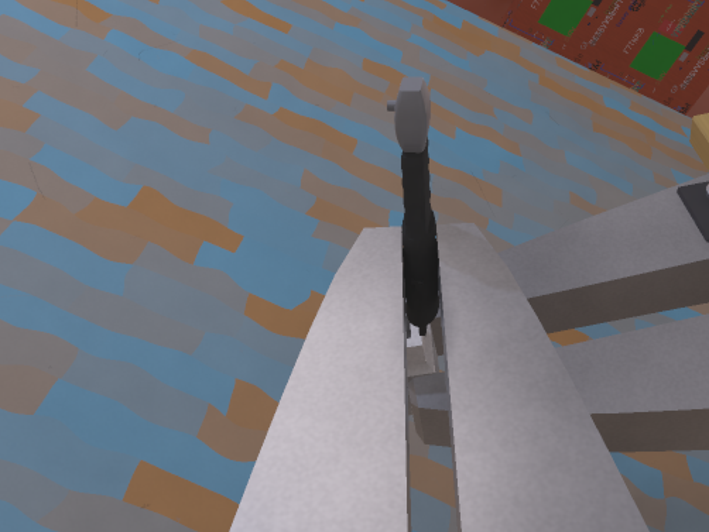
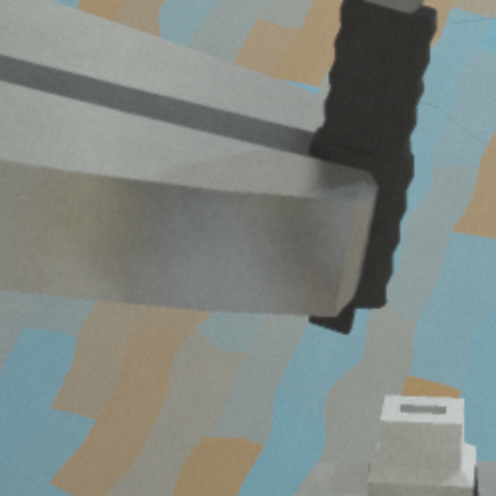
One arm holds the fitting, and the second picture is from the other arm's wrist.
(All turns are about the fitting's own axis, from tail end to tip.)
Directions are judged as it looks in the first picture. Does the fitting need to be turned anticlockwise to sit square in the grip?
Yes

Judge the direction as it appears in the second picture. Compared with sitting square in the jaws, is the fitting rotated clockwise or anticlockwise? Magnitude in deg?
8° clockwise

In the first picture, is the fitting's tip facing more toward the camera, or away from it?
Away
